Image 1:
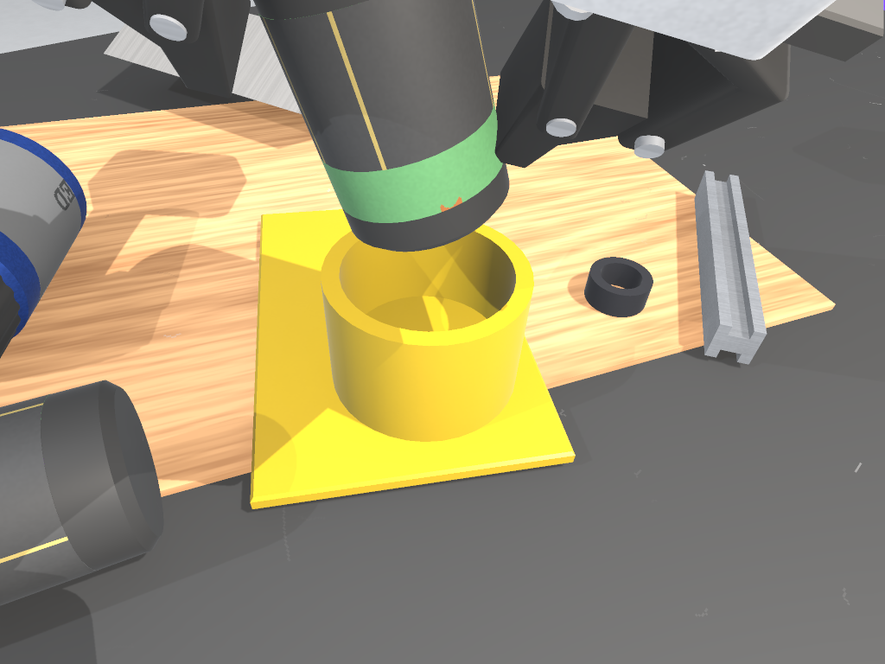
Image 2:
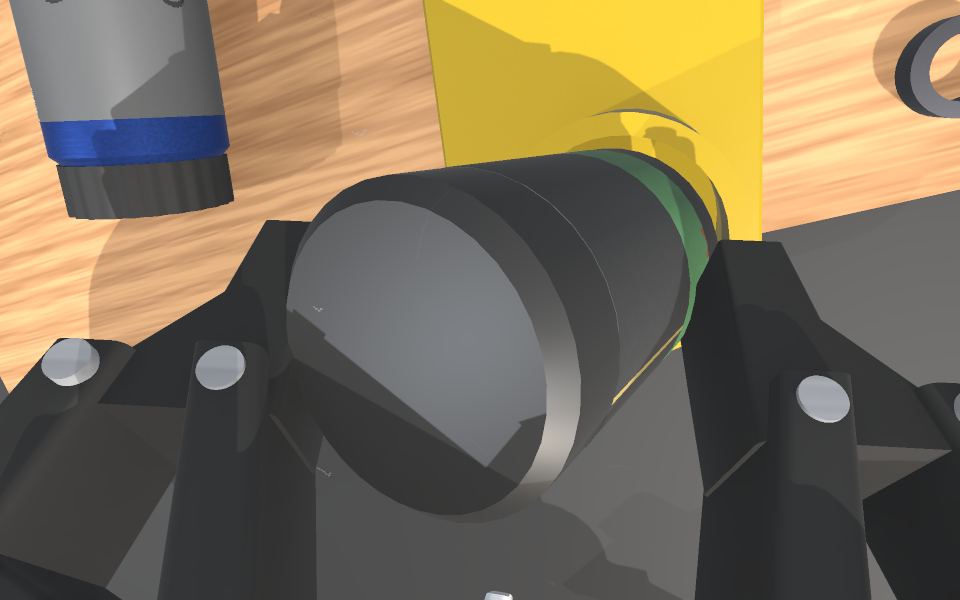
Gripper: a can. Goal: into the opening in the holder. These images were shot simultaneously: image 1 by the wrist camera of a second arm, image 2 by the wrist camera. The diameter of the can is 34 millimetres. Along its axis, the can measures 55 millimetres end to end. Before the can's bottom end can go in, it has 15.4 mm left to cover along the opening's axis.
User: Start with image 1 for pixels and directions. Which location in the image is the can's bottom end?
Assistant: [430, 206]
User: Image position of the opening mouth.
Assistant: [428, 270]
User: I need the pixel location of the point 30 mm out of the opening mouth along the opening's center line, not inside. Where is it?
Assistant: [433, 145]
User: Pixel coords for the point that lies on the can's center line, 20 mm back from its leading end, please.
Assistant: [402, 116]
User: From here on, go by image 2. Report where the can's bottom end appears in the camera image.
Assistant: [612, 254]
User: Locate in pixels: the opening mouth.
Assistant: [616, 243]
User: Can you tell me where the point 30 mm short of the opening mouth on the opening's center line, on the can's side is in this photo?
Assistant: [604, 290]
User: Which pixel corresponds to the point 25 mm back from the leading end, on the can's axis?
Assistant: [544, 289]
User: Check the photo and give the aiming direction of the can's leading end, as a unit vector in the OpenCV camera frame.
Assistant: [0.53, -0.25, 0.81]
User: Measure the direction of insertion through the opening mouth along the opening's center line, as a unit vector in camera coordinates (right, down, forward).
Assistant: [0.26, -0.31, 0.91]
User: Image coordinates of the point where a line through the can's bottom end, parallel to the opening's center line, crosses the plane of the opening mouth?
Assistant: [617, 234]
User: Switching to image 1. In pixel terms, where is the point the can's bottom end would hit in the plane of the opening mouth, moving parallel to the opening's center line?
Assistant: [428, 266]
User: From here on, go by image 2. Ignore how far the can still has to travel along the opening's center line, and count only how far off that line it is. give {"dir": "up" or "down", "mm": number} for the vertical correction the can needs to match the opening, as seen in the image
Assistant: {"dir": "down", "mm": 1.7}
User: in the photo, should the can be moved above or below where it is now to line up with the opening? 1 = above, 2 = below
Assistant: 2
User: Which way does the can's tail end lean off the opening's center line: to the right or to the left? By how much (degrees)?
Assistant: 16.9° left
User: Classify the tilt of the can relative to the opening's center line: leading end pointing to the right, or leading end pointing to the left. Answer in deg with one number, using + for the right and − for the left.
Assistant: +16.9
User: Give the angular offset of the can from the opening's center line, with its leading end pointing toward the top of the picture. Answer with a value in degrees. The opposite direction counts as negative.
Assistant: -1.3
